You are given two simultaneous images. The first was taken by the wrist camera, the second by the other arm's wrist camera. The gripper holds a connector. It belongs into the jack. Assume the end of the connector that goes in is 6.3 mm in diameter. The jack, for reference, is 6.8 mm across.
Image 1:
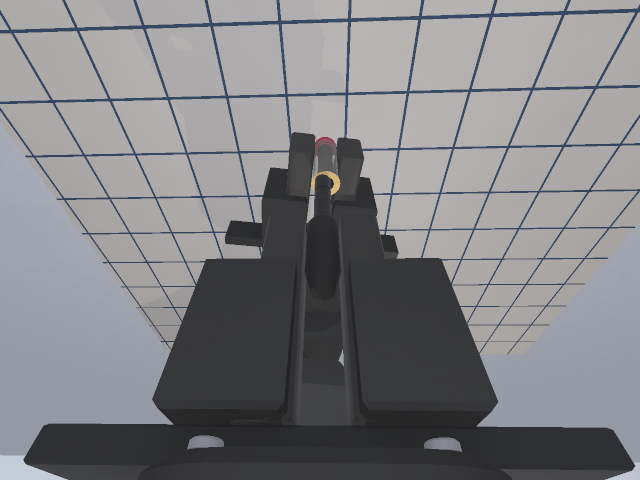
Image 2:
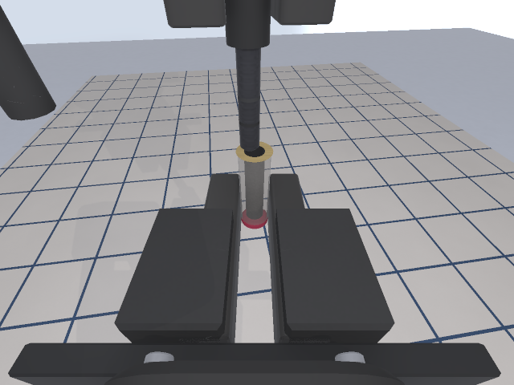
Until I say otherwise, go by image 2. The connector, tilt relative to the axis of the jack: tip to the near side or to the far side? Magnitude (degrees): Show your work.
If it were straight, the connector would be seen about 57° from end-on
It's seen about 57° from end-on
Its back end leans 57 - 57 = 0°
Answer: 0°
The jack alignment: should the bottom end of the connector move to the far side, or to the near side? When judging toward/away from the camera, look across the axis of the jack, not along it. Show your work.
Image 2: tip at (249, 147), jack at (254, 151)
Image 1: tip at (322, 179), jack at (325, 183)
Let g be the gap along the axis, d the offset away from image 2's camera, and s the offset to the right in image 2
s ≈ -1.5 mm
In image 2 it looks 1.2 mm out along the axis: 0.83 g + 0.56 d + 0.01 s = 1.2
In image 1 it looks -1.7 mm out along the axis: 0.54 g - 0.84 d + 0.12 s = -1.7
Solving: g = 0.2 mm, d = 1.9 mm
Answer: Near side
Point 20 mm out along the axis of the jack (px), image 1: (326, 213)
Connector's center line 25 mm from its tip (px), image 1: (322, 218)
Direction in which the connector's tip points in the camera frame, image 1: [0.01, -0.68, 0.74]
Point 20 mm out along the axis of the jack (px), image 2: (254, 88)
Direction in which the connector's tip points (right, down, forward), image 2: [0.00, 0.73, 0.69]
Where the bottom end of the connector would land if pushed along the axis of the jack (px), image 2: (249, 147)
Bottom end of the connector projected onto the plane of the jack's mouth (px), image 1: (322, 179)
